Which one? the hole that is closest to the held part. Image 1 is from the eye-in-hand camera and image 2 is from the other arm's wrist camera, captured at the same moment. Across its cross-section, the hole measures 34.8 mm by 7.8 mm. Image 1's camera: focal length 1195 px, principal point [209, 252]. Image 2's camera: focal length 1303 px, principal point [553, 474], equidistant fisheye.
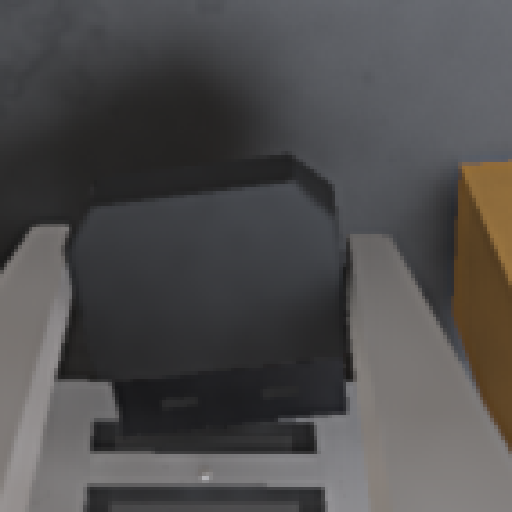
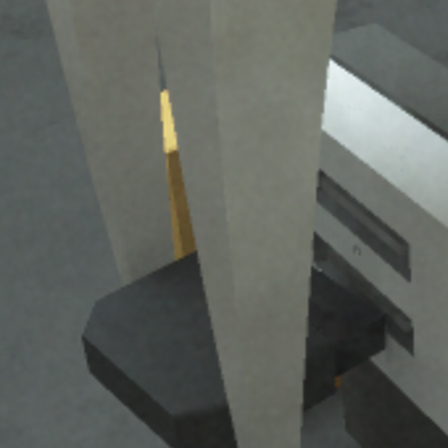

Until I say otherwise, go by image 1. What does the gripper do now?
Tilt the held part's back end 10° right, pivoting on its leading end. Turn it 2° counterclockwise, as seen from its back end. Shift the held part 4.8 mm left. Then guide it straight in.
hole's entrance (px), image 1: [203, 436]
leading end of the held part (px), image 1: [235, 411]
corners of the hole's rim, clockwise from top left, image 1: [92, 420], [314, 421], [318, 453], [89, 453]
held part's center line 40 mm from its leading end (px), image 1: [193, 182]
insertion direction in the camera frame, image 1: [-0.02, 0.86, 0.52]
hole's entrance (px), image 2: [360, 290]
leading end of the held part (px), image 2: [322, 287]
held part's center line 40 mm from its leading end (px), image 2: [130, 391]
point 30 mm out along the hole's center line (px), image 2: [204, 352]
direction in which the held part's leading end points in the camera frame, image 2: [0.69, -0.48, 0.55]
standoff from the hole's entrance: 4.9 mm
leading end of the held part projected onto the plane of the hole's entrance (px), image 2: [346, 278]
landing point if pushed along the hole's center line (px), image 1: [234, 436]
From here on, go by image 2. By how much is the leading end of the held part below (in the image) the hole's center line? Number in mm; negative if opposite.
-2.8
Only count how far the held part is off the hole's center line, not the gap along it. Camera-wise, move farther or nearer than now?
Nearer
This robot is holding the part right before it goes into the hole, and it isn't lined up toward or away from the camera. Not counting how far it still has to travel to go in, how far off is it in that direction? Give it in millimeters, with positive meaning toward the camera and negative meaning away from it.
-3.9 mm
